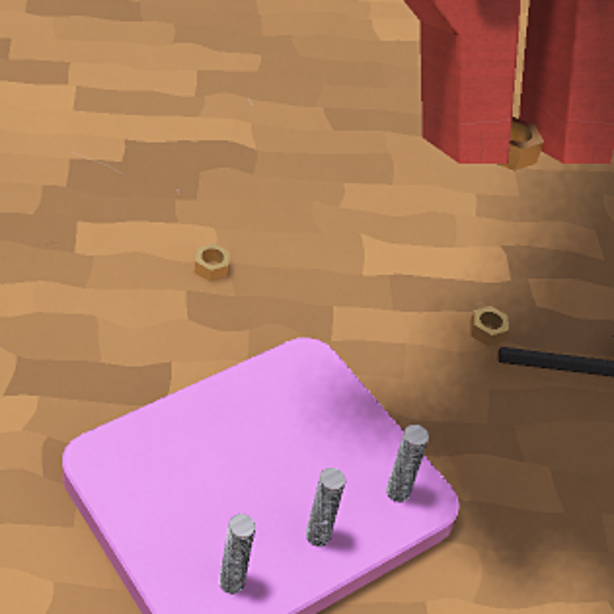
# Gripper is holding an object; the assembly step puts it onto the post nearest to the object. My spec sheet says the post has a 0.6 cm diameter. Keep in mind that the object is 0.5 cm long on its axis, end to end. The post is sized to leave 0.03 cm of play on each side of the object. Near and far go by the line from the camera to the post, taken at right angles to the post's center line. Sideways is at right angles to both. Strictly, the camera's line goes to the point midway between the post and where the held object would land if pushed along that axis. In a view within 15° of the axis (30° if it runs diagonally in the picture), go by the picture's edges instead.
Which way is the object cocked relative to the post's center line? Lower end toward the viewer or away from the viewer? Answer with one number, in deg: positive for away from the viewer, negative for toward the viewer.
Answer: -7
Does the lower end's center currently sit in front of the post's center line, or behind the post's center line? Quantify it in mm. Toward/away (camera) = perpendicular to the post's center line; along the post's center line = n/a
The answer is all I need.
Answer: behind, 0.1 mm
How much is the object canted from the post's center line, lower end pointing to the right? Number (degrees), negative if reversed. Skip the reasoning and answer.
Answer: -1
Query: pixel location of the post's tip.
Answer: (416, 434)
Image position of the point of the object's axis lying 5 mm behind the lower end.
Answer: (514, 131)
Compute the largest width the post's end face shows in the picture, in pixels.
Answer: 26 px
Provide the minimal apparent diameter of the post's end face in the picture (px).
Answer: 20 px
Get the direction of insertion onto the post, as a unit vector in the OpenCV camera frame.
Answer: [-0.08, 0.75, 0.66]
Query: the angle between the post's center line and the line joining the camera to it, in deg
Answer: 39°
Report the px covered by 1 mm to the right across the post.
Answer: 4.4
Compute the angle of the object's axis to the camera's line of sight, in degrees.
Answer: 58°
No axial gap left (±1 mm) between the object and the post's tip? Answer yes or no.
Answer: no
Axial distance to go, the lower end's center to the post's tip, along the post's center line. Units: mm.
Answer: 86.3 mm
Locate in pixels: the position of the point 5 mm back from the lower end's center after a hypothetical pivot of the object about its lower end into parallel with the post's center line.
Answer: (513, 133)
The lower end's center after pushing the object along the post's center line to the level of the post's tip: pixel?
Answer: (416, 433)
